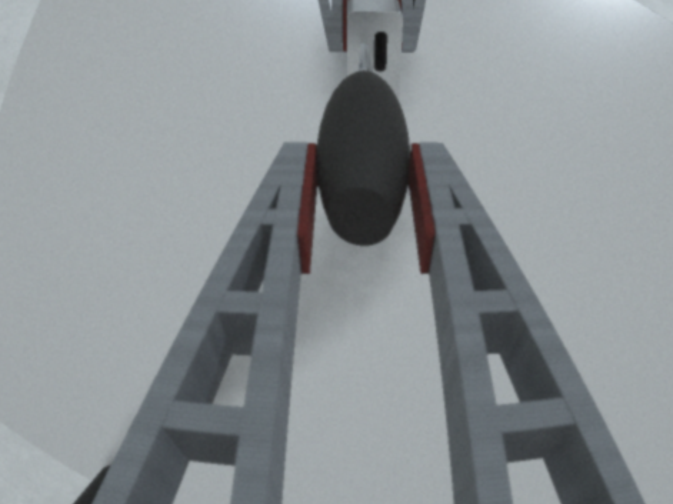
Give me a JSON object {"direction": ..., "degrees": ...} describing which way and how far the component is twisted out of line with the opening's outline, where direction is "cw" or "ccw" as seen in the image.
{"direction": "ccw", "degrees": 13}

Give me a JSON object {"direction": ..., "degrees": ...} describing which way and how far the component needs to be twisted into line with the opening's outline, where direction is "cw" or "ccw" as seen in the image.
{"direction": "cw", "degrees": 13}

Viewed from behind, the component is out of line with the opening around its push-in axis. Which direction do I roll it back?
Clockwise

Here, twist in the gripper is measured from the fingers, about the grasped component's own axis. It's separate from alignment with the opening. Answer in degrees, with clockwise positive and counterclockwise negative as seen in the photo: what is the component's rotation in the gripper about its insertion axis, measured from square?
-13°

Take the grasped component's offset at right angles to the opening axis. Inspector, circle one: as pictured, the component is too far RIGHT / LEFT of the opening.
Left

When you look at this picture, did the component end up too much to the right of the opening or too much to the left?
left

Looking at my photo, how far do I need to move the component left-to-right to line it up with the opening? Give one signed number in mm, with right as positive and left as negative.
+4 mm

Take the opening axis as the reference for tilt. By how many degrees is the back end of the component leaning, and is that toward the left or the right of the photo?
3°, toward the left.

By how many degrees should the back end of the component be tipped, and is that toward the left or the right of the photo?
3°, toward the right.
